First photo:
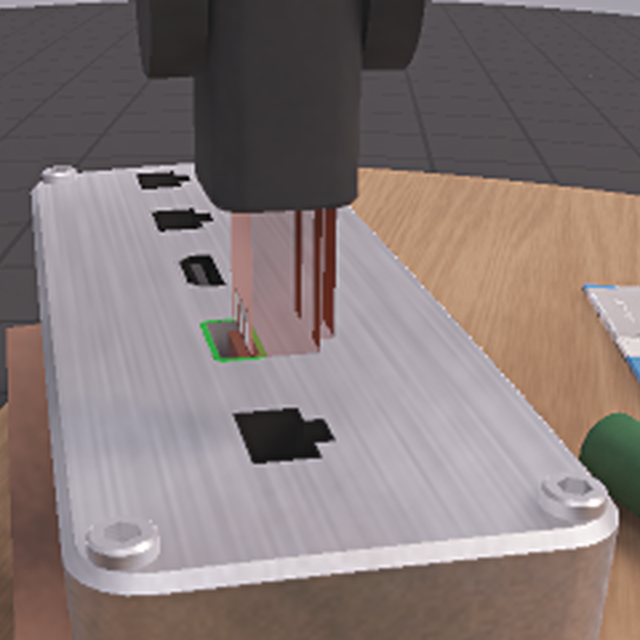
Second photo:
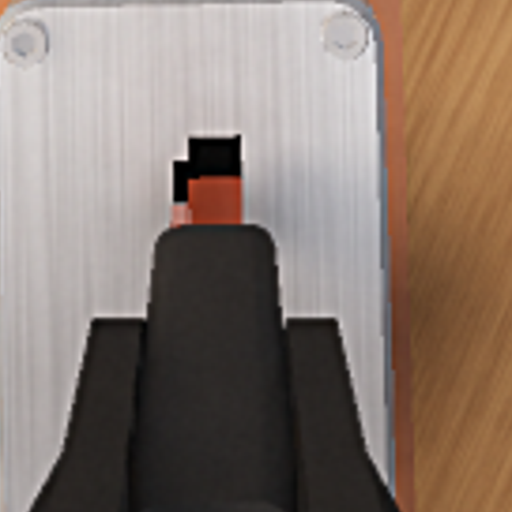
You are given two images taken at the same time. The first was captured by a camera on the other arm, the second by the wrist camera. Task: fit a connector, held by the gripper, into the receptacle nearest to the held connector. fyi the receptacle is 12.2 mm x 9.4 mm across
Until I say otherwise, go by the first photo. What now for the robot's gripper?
It's lined up and straight, so guide it straight in.
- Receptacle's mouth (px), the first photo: (276, 434)
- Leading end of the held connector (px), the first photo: (274, 334)
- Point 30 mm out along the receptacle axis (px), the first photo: (273, 153)
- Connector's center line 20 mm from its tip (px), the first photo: (274, 140)
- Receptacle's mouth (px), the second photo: (215, 181)
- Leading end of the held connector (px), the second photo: (216, 223)
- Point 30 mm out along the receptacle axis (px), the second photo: (215, 313)
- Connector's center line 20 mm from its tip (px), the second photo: (215, 319)
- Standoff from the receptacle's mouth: 11.3 mm
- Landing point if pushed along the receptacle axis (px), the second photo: (216, 181)
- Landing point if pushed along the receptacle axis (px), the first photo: (275, 434)
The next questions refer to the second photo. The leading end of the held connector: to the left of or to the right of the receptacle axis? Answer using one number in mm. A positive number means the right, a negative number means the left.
0.1
